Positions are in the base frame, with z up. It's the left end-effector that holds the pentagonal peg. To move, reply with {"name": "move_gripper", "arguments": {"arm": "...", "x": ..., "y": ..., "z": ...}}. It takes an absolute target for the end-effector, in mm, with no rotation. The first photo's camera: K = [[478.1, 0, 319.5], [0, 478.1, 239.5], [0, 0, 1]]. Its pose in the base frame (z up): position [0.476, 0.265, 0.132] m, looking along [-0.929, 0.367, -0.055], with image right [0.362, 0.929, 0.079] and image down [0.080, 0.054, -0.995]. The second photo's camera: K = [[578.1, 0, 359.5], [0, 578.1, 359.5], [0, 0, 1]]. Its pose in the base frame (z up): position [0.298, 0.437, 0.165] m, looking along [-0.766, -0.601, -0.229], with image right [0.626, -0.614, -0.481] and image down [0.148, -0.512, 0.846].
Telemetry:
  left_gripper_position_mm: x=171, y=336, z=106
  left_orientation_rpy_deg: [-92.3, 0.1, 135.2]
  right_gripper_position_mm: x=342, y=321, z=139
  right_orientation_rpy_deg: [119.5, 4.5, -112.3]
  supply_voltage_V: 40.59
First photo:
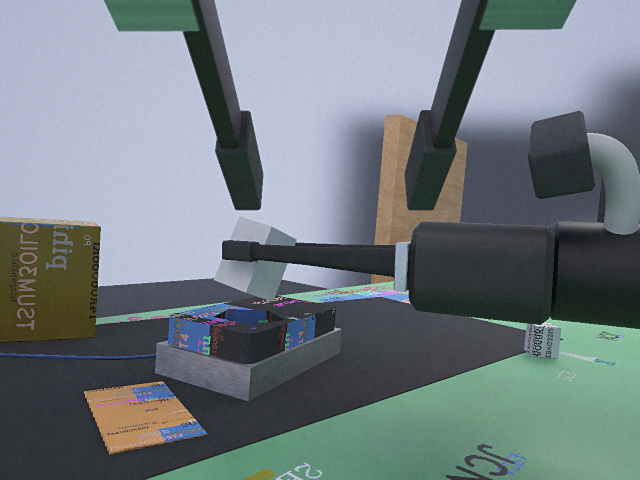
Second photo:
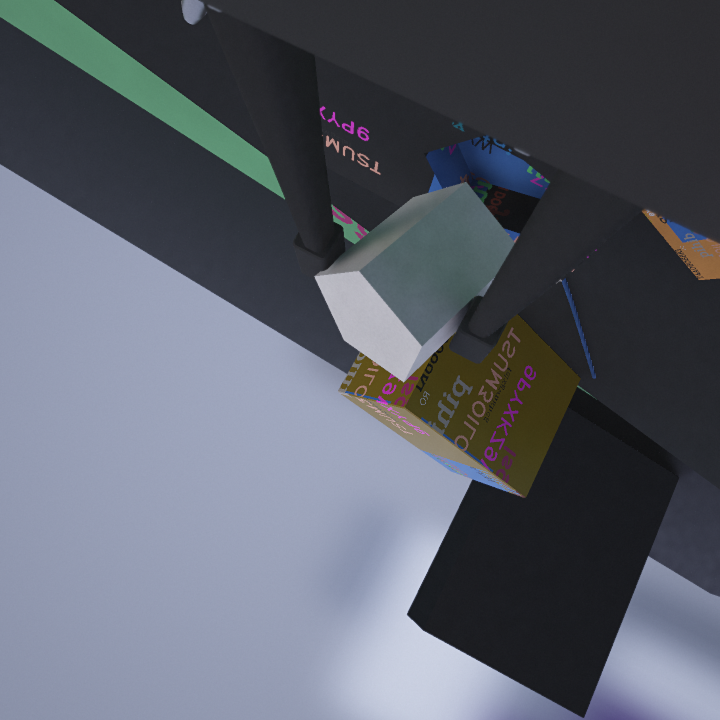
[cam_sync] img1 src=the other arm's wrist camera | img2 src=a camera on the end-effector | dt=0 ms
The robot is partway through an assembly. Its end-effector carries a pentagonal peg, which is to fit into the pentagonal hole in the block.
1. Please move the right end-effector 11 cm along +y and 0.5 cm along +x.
{"name": "move_gripper", "arguments": {"arm": "right", "x": 347, "y": 431, "z": 139}}
